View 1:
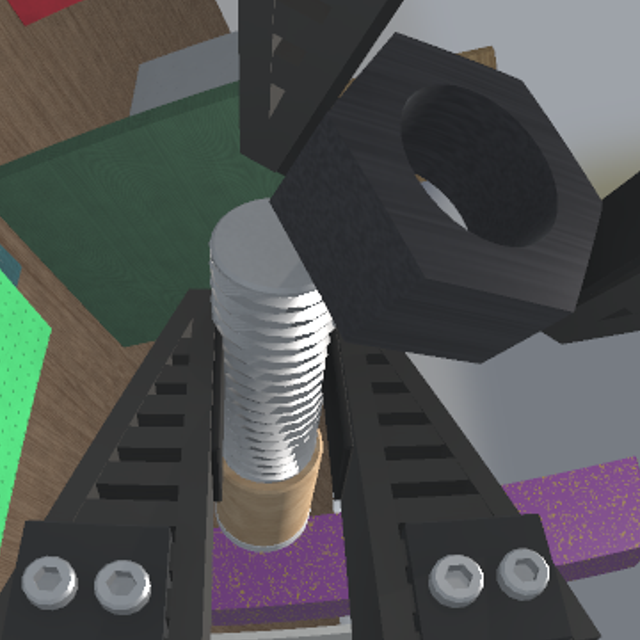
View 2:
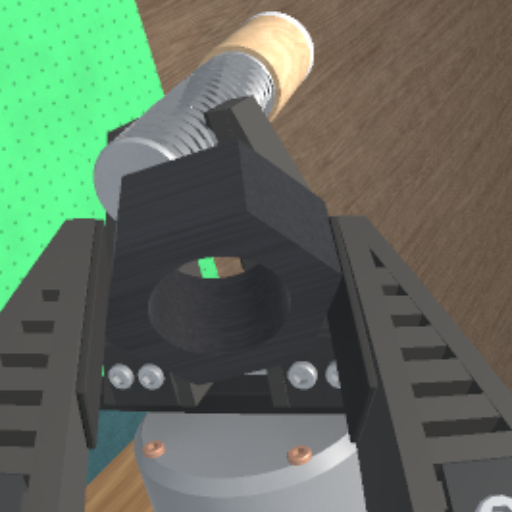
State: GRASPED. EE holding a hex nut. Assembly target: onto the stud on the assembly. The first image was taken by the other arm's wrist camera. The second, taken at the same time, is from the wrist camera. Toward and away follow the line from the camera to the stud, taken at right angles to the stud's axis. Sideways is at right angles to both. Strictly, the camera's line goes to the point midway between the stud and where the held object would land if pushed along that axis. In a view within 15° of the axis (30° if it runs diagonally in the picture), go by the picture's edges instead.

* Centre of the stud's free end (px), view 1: (279, 239)
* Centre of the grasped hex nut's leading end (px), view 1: (406, 234)
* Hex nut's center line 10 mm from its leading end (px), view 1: (449, 193)
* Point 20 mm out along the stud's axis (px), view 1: (286, 116)
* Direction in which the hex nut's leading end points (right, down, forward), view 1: [-0.30, 0.36, 0.88]
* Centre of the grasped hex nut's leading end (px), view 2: (214, 232)
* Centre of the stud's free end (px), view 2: (139, 189)
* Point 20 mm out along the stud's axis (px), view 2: (86, 245)
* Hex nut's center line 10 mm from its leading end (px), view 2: (217, 275)
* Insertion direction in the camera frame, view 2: [0.38, -0.51, 0.77]
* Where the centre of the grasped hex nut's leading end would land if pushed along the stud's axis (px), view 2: (228, 211)
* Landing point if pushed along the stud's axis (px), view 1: (397, 274)
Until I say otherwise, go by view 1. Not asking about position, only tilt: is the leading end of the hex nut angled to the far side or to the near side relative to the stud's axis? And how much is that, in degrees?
Far side, 13°
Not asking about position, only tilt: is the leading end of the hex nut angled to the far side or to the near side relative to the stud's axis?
Far side
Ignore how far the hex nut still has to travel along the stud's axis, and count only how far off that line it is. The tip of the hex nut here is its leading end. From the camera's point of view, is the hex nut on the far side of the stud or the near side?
The near side
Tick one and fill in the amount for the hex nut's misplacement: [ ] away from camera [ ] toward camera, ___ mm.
Toward camera, 3.2 mm
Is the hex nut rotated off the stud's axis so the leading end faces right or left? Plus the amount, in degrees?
Left, 20°
